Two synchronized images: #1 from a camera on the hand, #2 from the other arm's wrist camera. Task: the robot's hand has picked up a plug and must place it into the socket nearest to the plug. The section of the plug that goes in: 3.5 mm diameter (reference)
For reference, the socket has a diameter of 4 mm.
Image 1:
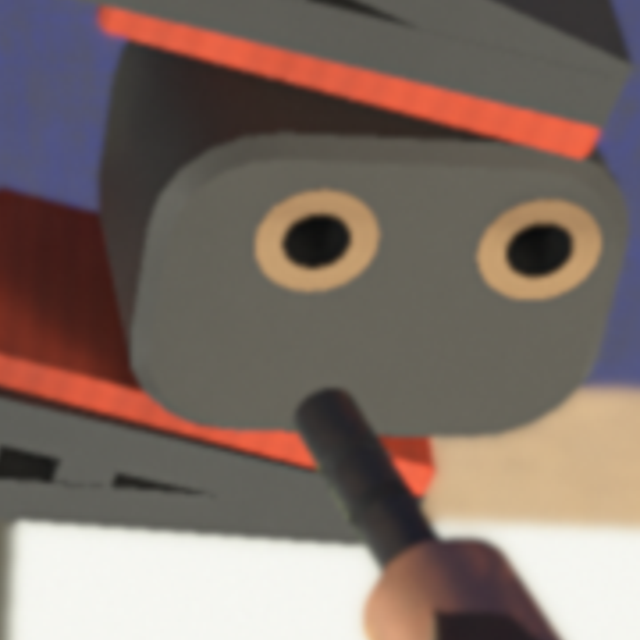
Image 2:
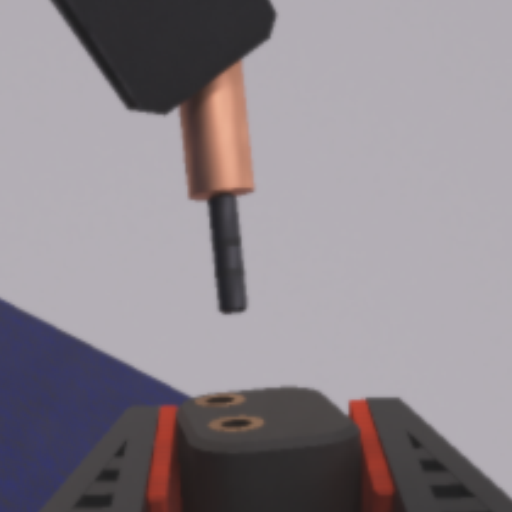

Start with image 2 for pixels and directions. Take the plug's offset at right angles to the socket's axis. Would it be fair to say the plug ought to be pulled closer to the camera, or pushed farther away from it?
pushed
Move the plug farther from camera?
Yes
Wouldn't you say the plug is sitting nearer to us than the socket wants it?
Yes
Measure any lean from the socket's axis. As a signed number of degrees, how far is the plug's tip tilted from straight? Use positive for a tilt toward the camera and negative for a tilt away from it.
+11.2°
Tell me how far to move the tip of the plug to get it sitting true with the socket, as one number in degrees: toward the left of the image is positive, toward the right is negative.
2.7°
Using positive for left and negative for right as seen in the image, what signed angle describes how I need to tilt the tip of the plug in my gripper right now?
2.7°
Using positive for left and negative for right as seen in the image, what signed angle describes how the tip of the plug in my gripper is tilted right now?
-2.7°
